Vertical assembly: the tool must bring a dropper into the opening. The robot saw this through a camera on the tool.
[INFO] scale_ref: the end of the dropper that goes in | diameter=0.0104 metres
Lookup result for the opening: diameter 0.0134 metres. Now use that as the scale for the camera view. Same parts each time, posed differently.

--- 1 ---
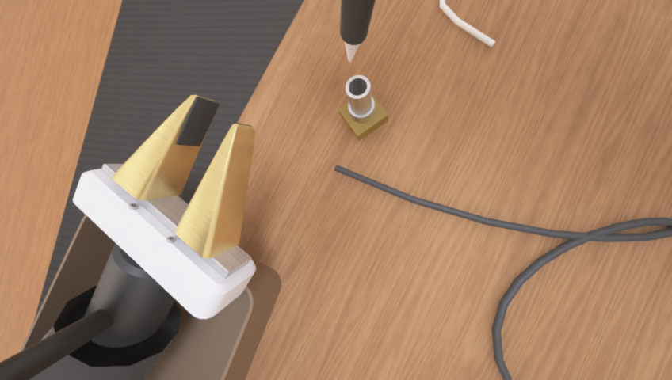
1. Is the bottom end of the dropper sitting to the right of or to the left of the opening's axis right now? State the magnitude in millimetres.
left, 1.7 mm
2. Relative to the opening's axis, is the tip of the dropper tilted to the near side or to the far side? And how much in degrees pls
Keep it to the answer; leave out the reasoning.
far side, 10.9 degrees
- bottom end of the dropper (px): [349, 60]
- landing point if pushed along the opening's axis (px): [354, 82]

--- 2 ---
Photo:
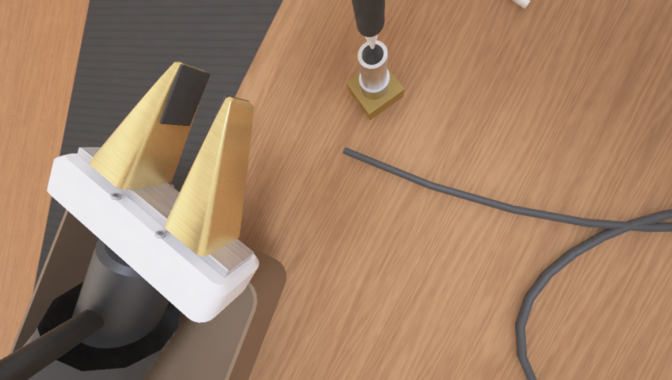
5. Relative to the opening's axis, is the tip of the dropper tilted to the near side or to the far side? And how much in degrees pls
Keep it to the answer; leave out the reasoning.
far side, 11.0 degrees
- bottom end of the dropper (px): [372, 47]
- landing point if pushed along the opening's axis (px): [372, 47]

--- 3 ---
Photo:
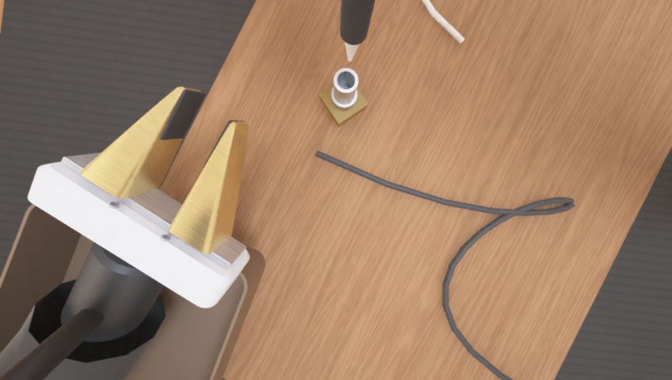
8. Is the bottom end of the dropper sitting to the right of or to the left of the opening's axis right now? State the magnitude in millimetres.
right, 0.7 mm
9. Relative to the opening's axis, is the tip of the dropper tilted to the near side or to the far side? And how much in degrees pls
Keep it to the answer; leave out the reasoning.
0.0 degrees
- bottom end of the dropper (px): [349, 60]
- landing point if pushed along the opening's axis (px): [347, 79]

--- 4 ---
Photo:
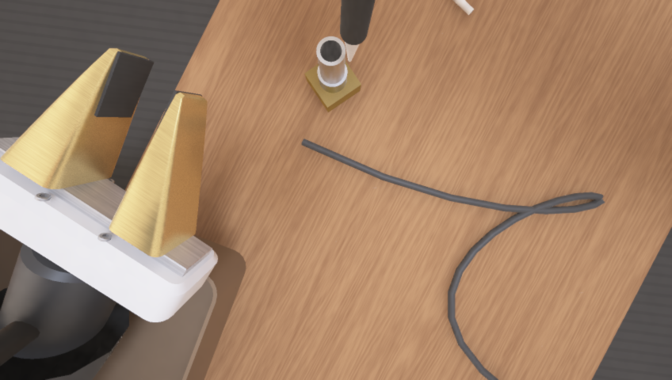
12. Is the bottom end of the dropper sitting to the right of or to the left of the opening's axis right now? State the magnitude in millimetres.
right, 11.6 mm
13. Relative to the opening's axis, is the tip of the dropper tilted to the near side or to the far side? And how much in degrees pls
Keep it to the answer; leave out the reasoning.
near side, 0.1 degrees
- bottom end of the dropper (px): [349, 60]
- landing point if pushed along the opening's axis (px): [349, 60]

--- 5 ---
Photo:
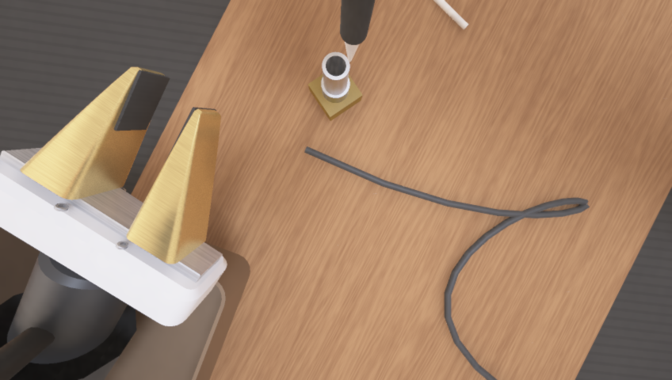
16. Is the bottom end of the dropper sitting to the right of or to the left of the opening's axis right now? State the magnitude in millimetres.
right, 8.4 mm
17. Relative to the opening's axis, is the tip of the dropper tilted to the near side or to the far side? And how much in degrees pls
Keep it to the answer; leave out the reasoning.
0.0 degrees
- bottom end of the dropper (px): [349, 60]
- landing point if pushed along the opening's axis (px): [348, 66]

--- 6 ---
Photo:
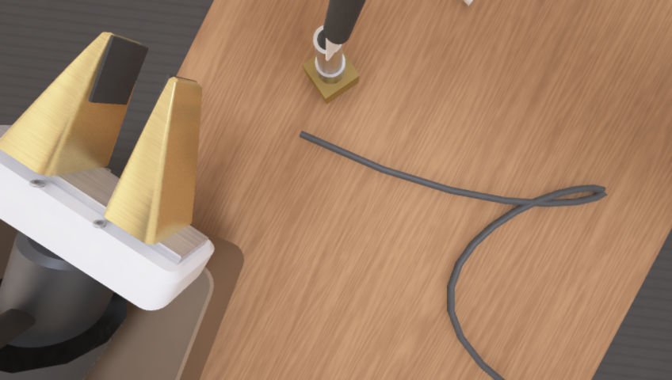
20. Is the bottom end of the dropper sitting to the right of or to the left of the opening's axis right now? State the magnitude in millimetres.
left, 1.6 mm
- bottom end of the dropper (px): [327, 59]
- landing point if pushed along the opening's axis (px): [327, 59]

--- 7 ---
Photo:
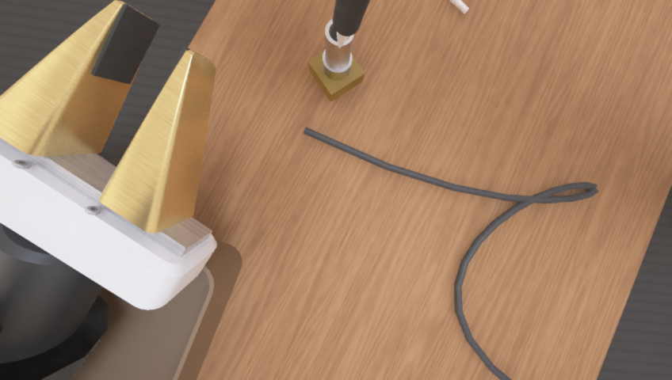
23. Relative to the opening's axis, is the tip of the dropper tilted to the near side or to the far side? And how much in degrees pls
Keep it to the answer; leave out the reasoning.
far side, 10.5 degrees
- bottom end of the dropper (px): [339, 46]
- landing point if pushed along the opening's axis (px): [339, 47]

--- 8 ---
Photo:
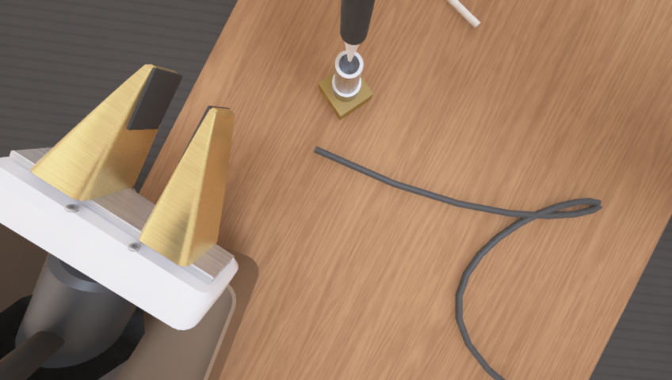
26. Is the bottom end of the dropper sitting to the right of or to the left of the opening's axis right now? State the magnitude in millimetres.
0.0 mm
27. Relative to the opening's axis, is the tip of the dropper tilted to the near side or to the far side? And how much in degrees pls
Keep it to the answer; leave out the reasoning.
0.0 degrees
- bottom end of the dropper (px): [349, 60]
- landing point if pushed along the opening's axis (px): [349, 64]
